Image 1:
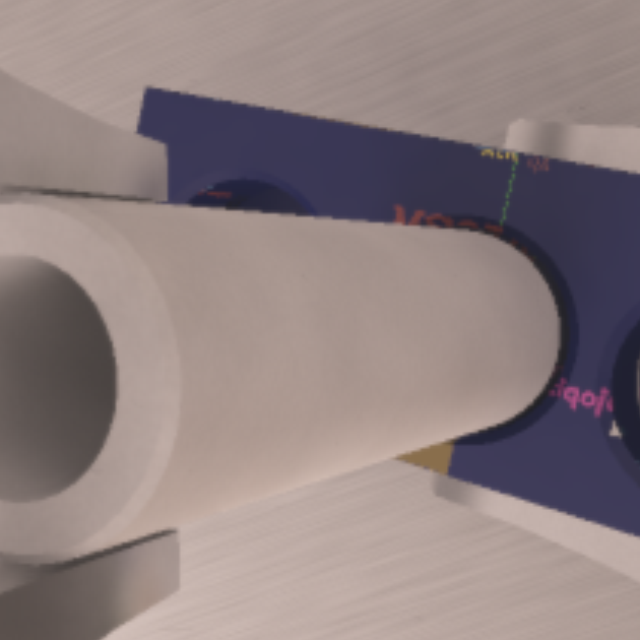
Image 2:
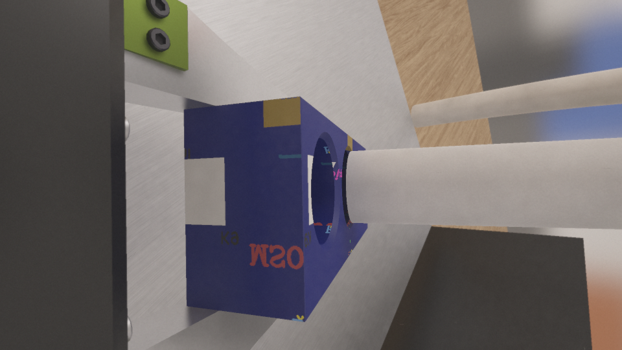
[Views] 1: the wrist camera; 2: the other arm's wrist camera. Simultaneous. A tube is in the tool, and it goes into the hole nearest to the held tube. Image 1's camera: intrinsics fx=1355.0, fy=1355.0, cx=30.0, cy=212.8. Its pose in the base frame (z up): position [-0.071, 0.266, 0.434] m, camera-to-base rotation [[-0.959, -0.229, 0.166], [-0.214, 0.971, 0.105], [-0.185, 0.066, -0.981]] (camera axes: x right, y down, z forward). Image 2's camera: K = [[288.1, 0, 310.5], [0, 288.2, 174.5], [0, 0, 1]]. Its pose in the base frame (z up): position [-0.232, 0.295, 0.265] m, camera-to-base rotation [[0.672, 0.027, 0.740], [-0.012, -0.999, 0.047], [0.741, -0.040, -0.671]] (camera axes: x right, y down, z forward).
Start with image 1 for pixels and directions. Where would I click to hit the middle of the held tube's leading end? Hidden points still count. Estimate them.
(455, 329)
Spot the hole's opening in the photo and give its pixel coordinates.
(457, 329)
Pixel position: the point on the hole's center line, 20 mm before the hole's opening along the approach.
(420, 333)
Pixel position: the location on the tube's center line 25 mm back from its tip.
(408, 334)
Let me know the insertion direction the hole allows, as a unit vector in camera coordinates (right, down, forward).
[0.57, 0.04, 0.82]
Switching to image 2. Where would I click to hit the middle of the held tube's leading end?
(352, 186)
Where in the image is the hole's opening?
(349, 186)
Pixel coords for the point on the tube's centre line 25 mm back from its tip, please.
(404, 186)
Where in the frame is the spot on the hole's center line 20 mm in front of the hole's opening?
(390, 186)
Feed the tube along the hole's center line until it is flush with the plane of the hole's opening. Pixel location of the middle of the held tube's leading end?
(349, 186)
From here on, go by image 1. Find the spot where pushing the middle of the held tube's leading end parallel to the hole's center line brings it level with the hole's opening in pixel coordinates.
(457, 329)
